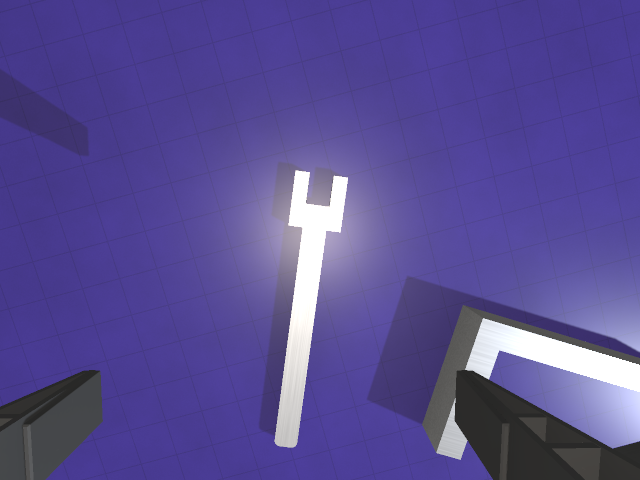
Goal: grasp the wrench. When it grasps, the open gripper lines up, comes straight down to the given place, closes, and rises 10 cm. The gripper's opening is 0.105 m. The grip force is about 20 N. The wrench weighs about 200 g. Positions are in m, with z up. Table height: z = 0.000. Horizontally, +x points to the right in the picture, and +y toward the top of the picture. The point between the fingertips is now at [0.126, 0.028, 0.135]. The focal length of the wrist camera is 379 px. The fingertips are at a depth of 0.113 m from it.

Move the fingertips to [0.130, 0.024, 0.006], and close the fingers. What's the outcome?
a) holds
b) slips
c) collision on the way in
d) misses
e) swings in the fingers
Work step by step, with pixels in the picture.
Open fingertips: [221, 302] and [386, 302]
Their height above the table: 0.006 m
Way in: clear.
The fingers overlap it by 0.003 m from their tips.
Width at the pads: 0.016 m
Once gripped, the pads press on it head-on.
Weight: about 200 g
Center of mass: [304, 300], 0.001 m horizontally from the middle of where it's gripped
The pads can hold that.
Answer: a

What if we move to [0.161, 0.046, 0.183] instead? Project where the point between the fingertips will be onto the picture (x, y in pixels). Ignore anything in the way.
[456, 435]

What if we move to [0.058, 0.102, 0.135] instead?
[33, 143]

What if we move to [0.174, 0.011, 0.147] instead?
[452, 478]

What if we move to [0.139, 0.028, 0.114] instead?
[320, 366]

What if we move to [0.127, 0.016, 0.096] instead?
[290, 377]

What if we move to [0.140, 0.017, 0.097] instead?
[324, 377]

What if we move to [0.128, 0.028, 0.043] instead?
[299, 311]
